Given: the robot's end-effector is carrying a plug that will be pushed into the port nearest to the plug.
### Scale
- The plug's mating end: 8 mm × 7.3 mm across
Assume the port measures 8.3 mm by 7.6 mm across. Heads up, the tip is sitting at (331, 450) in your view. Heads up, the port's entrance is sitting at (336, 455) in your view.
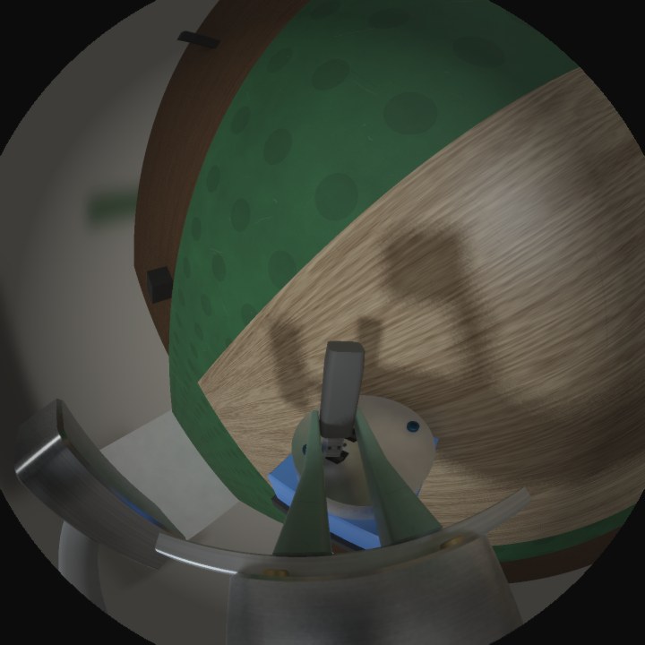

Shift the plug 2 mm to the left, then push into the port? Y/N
No. That move goes the wrong way. Swing the plug's tail end 5.6° to the left and 6.3° toward the viewer, pivoting on its tip. Roll it 39.1° clockwise, as seen from its tail end. Shift the plug 2 mm to the right. Then slide it straight in.

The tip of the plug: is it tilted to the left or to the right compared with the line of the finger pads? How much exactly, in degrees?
6.2° left

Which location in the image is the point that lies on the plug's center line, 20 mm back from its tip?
(337, 413)

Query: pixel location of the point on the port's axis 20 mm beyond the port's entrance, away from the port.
(336, 424)

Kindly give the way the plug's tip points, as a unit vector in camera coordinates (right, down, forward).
[-0.07, 0.96, 0.27]

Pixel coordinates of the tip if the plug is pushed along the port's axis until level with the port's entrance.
(331, 456)
